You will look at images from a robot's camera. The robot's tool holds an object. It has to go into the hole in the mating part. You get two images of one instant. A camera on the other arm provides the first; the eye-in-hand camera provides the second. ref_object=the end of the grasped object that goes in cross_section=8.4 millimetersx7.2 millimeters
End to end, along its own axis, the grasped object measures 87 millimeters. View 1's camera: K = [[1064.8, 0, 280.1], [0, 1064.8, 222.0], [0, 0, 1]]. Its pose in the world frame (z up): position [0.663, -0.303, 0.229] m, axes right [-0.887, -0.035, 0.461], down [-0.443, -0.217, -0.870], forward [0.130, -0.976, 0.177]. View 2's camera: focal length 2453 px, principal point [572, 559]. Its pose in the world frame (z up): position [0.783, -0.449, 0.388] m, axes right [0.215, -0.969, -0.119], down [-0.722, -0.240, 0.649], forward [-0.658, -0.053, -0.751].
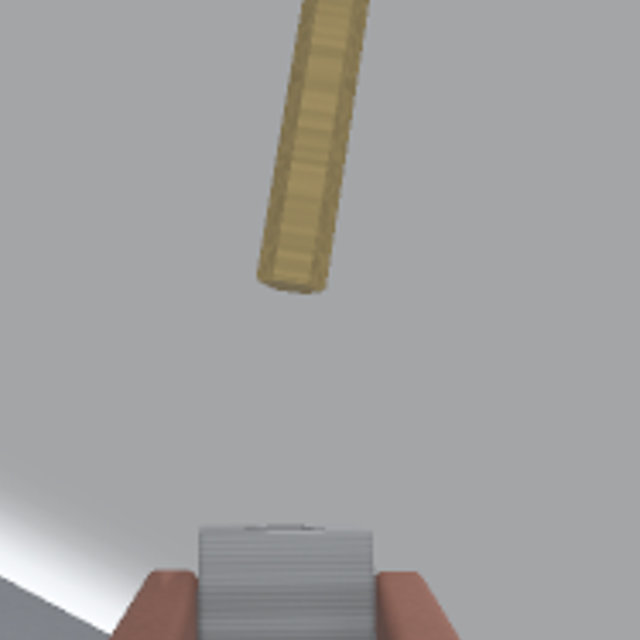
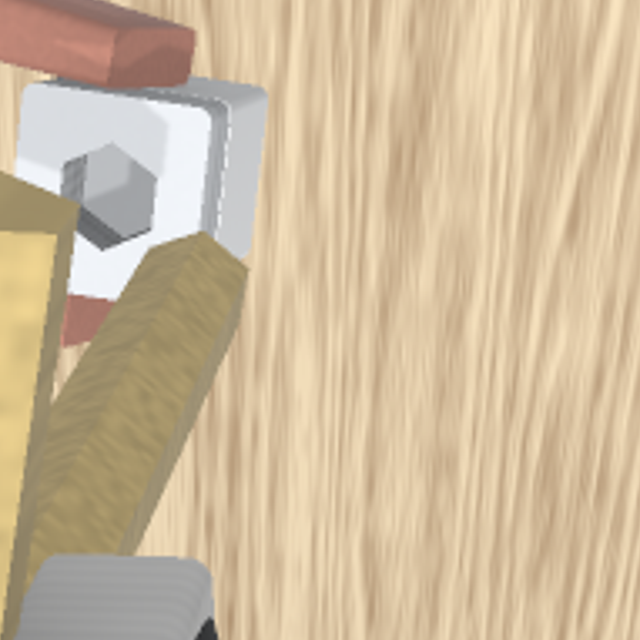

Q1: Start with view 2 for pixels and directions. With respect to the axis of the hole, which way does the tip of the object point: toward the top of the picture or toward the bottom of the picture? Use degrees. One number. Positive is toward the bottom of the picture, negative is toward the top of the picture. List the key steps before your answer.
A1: Tip at [195, 283]
30 mm back along its center line: [119, 426]
If it were straight, that would be at [119, 346]
The difference has a component of 81.7 px toward the bottom of the picture
At about 16.32 px/mm, that's 81.7 / 16.32 = 5.0 mm
Its tail end leans asin(5.0 / 30) = 10° that way, so its tip points toward the top of the picture
Answer: -10

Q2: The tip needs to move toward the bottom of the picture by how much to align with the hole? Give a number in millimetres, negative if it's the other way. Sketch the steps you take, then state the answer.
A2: Tip at [195, 283], hole at [107, 197]
Gap along the axis ≈ 26.6 mm
Pushed straight in, it lands at [245, 242]
Its miss has a component of 45.4 px toward the bottom of the picture
Scale that way ≈ 12.18 px/mm
Offset = 45.4 / 12.18 = 3.7 mm
Answer: -3.7

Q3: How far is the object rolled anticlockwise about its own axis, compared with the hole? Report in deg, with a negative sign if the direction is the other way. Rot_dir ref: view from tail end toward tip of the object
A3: -4

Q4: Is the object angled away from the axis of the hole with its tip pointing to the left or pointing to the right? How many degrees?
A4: 0 degrees
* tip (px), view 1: [290, 287]
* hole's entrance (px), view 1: [281, 528]
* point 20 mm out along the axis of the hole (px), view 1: [279, 331]
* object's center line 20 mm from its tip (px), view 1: [315, 128]
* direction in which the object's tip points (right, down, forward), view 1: [-0.16, 0.96, -0.24]
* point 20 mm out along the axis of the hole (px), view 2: [56, 222]
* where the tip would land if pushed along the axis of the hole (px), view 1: [292, 521]
